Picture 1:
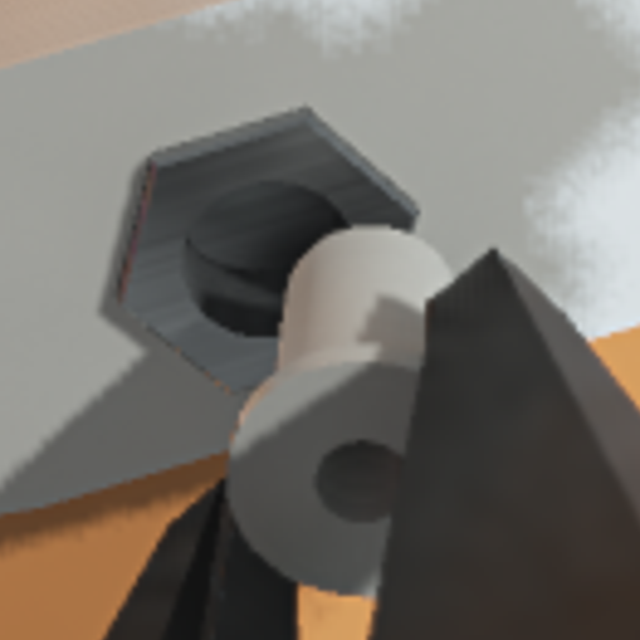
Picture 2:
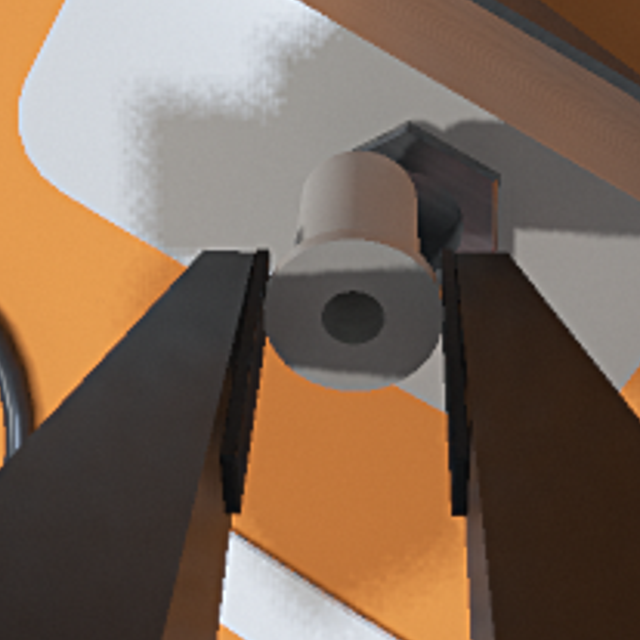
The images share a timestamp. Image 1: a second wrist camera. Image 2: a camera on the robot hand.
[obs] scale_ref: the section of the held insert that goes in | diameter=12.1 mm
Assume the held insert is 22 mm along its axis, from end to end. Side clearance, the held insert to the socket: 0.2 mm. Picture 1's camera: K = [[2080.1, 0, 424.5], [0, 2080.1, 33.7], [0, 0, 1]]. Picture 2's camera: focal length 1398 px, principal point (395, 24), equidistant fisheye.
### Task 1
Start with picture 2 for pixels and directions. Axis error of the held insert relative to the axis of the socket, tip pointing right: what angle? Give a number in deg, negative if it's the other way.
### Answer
-8
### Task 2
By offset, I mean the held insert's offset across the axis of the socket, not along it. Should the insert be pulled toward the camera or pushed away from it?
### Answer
pushed
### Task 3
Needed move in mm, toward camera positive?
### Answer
-3.6 mm
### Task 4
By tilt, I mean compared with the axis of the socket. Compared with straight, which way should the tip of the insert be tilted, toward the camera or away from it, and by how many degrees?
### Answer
Away from the camera, 4°
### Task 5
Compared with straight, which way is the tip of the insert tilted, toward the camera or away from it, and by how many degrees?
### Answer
Toward the camera, 4°
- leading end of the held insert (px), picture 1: (372, 304)
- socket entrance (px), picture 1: (269, 260)
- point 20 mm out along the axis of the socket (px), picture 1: (296, 401)
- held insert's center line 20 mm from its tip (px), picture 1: (364, 459)
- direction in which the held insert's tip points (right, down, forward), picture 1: [0.00, -0.35, 0.94]
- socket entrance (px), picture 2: (406, 225)
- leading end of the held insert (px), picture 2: (359, 202)
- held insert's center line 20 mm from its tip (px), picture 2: (354, 303)
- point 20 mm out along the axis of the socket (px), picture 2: (384, 303)
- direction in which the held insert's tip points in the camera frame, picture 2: [0.00, -0.35, 0.94]
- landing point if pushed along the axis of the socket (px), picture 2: (367, 180)
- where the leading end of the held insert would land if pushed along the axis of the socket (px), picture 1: (360, 262)
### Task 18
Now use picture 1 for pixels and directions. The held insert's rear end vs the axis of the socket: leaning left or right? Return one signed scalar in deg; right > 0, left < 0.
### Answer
-9
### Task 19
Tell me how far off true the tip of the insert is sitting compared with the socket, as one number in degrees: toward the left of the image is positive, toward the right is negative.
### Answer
-9°
